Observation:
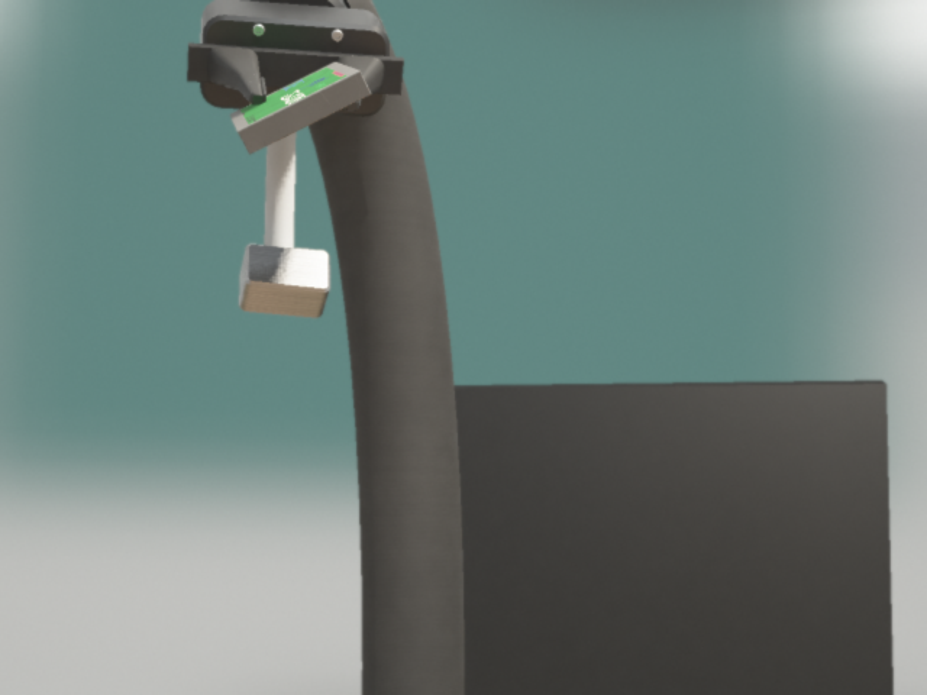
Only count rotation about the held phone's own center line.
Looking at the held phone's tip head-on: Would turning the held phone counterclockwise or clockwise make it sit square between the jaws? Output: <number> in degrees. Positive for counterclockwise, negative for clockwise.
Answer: -30
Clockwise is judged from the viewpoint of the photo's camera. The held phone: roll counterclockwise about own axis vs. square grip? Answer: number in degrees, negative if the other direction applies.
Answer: 30
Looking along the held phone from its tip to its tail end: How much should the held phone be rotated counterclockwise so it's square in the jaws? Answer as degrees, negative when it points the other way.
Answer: -30
